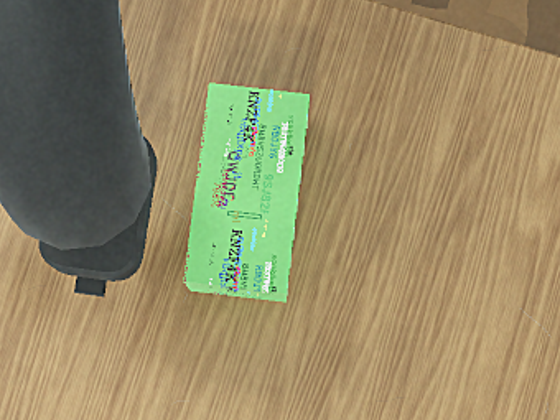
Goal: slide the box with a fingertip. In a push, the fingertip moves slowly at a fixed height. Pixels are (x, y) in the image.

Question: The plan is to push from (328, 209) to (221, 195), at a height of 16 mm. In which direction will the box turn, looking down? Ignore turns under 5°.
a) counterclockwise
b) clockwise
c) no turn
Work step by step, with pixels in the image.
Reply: In the image, it goes mostly left.
The center of mass is at (248, 195). Projected to the push's height, it's at (249, 199).
The push's line passes through the center of mass.
Pushing left, through the center of mass, slides it with almost no turn.
Answer: c
